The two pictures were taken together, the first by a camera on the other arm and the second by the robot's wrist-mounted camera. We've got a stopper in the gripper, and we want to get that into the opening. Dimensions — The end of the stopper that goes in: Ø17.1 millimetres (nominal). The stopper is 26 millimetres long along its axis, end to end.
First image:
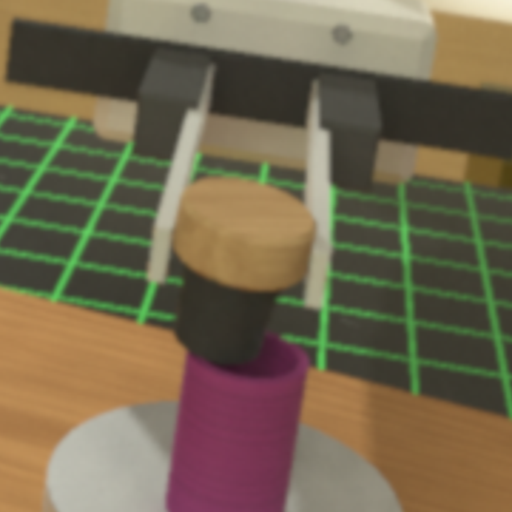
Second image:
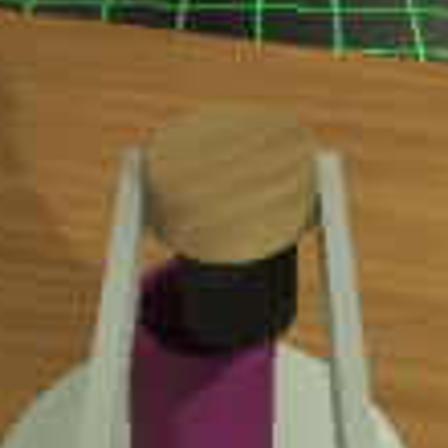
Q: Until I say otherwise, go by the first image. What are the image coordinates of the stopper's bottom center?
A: (216, 339)
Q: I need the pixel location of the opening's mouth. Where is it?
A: (248, 353)
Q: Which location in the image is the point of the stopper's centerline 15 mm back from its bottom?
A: (236, 262)
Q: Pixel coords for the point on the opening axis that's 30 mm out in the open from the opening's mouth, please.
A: (273, 190)
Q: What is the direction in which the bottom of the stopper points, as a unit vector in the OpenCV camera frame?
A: [-0.22, 0.94, 0.25]
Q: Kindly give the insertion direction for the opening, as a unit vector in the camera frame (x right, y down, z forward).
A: [-0.13, 0.97, 0.19]
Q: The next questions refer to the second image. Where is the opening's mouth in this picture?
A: (202, 307)
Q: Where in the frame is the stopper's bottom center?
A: (242, 309)
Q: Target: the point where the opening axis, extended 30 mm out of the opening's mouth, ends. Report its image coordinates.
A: (202, 126)
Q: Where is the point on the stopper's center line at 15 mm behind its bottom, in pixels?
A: (234, 216)
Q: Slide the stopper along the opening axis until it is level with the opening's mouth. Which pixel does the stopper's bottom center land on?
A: (242, 315)
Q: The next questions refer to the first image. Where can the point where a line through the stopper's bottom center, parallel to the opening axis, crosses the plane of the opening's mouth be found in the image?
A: (215, 344)
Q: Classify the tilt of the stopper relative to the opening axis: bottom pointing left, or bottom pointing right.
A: Left
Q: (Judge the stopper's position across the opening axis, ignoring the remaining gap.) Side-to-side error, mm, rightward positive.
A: -6 mm
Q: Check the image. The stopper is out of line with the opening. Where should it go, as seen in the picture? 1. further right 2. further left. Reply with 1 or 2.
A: 1
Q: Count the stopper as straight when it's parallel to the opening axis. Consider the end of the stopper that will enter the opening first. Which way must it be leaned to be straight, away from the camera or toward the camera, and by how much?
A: Toward the camera, 4°
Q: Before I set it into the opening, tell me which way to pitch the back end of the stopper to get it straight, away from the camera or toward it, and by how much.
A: Away from the camera by 4°
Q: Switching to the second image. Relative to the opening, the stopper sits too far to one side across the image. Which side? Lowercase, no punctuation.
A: right
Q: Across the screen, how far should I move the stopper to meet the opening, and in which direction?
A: 6 mm to the left
